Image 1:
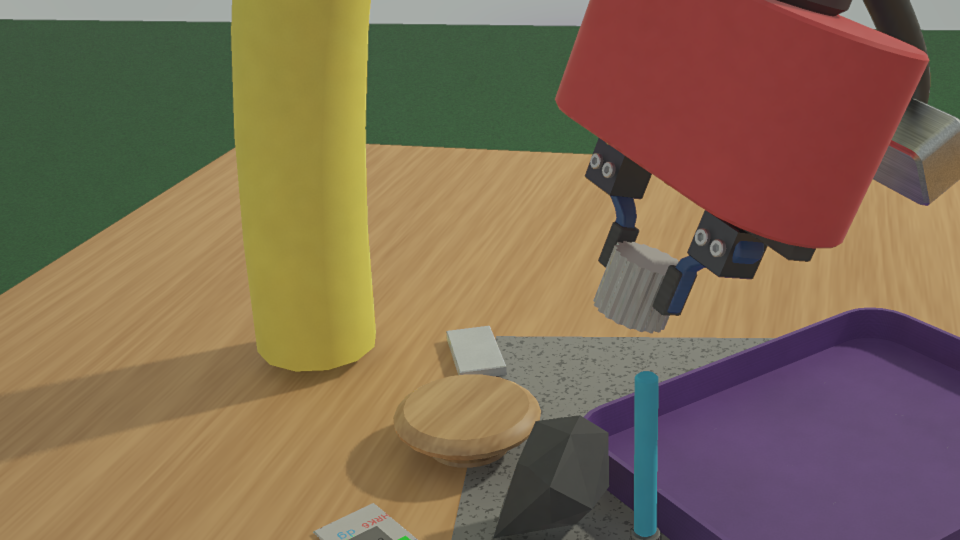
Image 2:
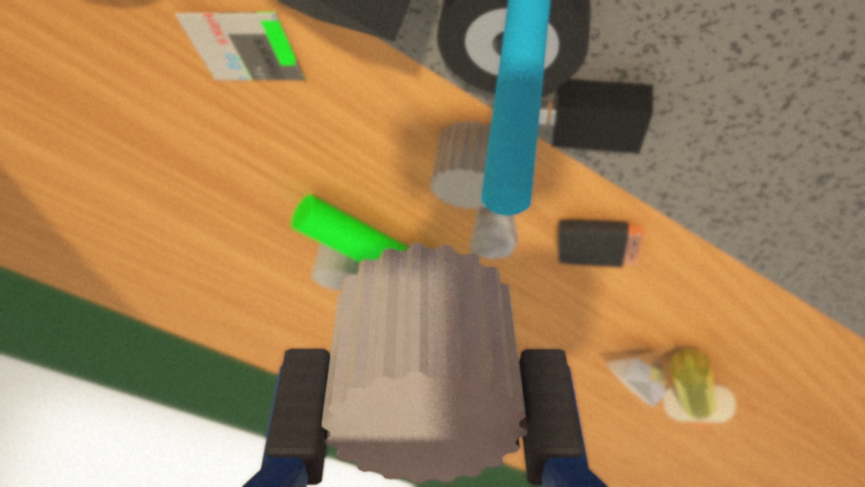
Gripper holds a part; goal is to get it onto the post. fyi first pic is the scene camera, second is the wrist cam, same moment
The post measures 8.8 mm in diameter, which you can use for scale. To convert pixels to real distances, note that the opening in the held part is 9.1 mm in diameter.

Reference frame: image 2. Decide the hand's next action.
Tilt the part's back end 8 deg left and 19 deg away from the camera, pivoting on its leading end. Shift the part 10.9 mm right. Then push it straight on.
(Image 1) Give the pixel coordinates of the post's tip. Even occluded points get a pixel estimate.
(646, 375)
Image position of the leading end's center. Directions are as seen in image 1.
(628, 313)
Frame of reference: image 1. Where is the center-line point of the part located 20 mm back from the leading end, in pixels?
(648, 265)
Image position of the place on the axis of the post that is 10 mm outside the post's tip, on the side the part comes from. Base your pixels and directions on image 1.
(646, 351)
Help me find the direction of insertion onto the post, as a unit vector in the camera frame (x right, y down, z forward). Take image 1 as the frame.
[0.05, 0.91, 0.41]
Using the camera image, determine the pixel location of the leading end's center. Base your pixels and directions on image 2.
(425, 306)
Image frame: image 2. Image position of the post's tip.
(505, 205)
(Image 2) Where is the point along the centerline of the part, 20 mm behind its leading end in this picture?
(424, 414)
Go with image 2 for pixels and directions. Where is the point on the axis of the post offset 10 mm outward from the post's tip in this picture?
(499, 255)
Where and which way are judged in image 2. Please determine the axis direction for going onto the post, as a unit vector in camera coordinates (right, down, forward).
[0.15, -0.87, 0.47]
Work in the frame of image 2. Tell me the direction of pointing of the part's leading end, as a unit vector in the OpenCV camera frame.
[-0.01, -0.68, 0.73]
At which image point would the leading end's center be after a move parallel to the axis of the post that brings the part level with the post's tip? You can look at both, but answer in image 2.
(443, 197)
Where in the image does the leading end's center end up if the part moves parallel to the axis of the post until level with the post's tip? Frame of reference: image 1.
(628, 363)
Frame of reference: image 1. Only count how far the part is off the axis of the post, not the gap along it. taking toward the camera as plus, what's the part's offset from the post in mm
-8.7 mm
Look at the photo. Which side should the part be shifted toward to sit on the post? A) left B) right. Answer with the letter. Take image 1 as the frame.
B
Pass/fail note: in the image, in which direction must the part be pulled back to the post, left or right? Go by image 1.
Right
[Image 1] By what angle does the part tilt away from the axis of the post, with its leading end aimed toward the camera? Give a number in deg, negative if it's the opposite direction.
4
